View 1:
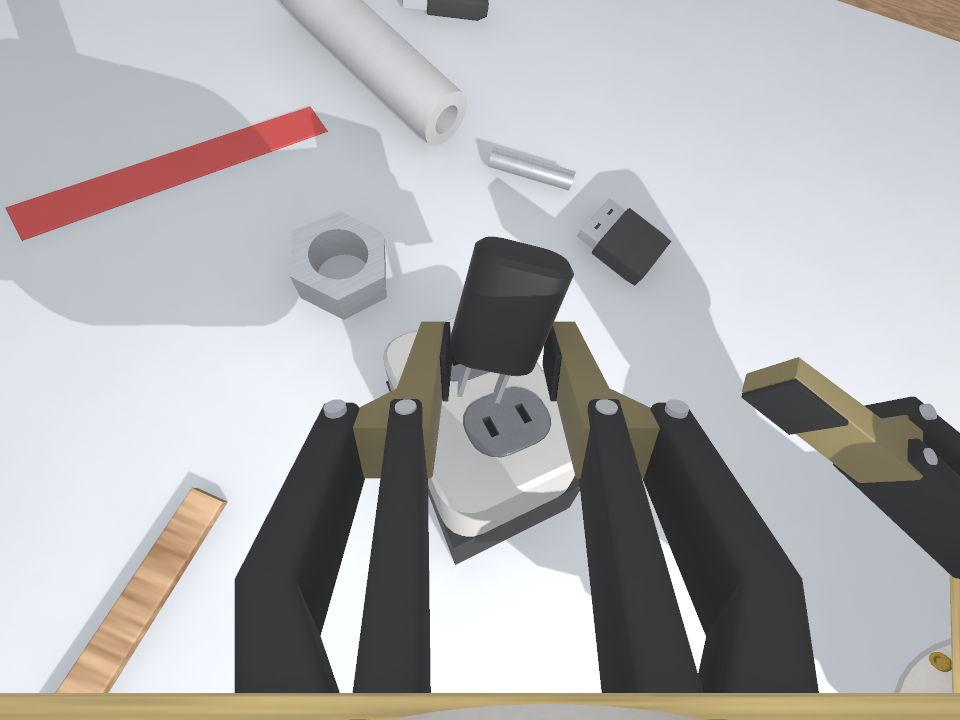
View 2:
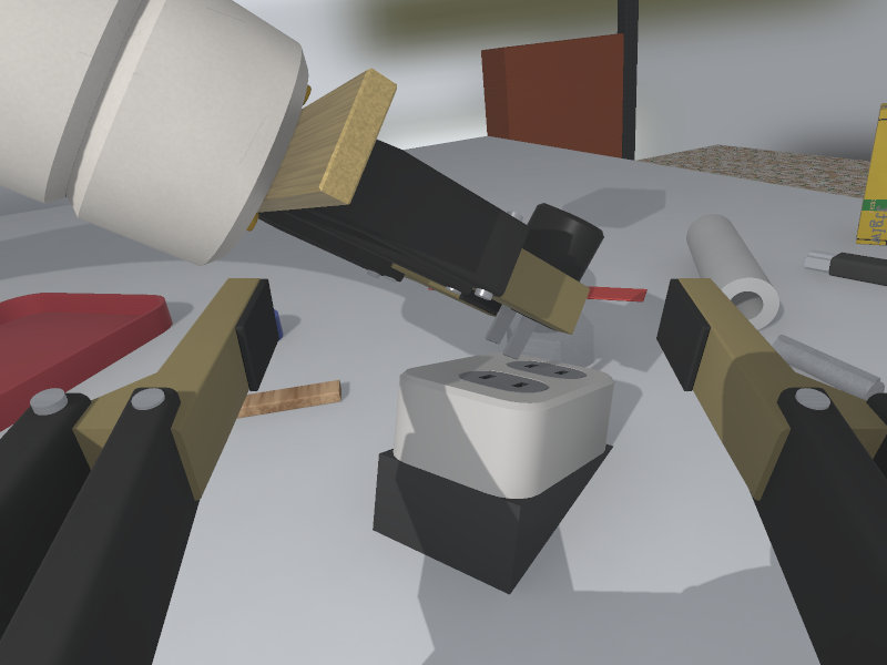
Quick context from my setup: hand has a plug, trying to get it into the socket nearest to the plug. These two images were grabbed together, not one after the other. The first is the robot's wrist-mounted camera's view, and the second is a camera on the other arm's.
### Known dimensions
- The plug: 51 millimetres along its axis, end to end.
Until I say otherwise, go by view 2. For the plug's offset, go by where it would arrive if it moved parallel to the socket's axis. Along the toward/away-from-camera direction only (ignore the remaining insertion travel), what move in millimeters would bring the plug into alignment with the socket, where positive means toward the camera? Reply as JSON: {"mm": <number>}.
{"mm": 11.0}
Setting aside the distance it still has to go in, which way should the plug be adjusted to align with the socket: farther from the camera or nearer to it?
Nearer
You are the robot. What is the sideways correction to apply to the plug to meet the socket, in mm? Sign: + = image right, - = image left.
+2.3 mm
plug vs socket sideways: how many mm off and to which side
2.3 mm, left
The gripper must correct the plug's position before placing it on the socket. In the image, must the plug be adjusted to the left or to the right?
To the right
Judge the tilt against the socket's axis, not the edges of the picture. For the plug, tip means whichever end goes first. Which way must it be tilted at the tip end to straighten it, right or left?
right
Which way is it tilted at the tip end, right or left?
left
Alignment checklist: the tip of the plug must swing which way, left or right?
right
